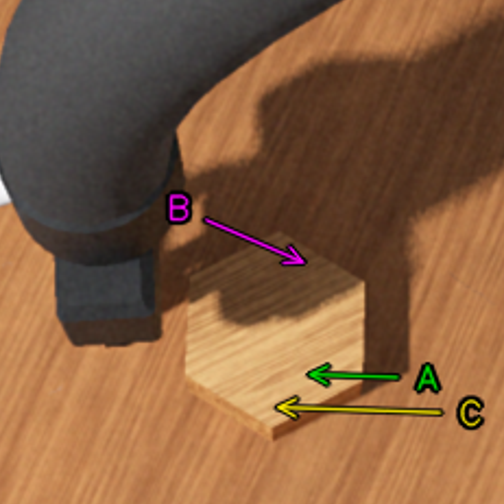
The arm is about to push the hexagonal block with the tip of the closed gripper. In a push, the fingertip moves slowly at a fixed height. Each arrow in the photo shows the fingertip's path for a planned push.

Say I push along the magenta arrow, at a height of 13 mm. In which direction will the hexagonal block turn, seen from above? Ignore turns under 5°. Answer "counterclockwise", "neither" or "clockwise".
clockwise
